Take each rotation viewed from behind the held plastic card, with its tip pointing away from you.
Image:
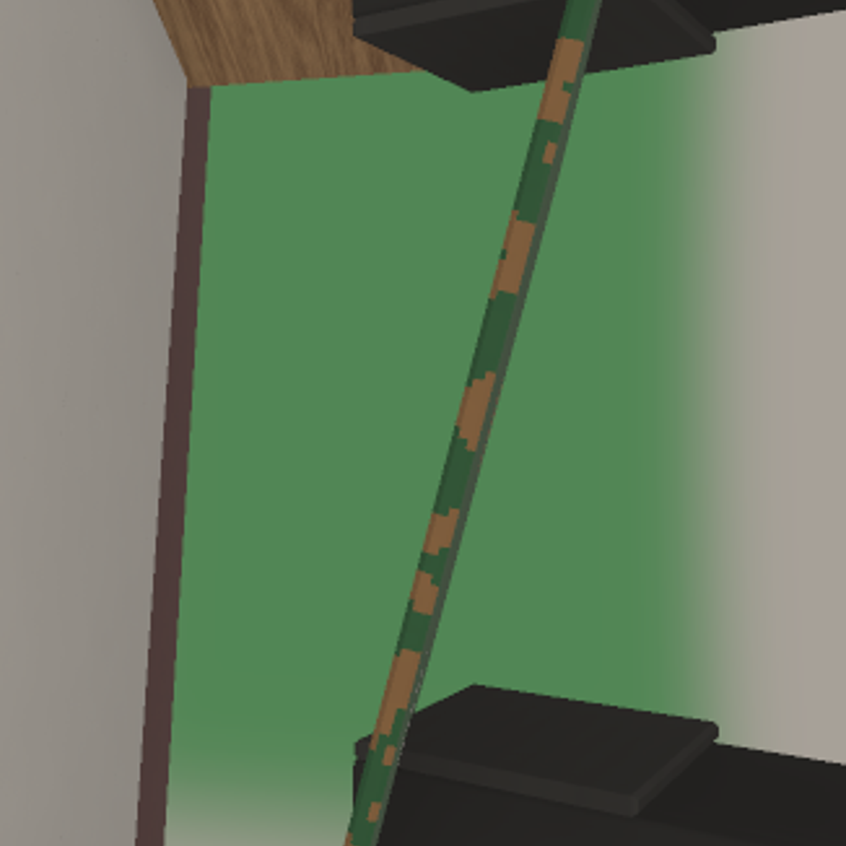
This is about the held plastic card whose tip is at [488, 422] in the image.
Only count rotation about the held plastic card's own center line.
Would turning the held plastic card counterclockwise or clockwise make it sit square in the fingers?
counterclockwise
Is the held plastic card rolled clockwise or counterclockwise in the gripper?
clockwise
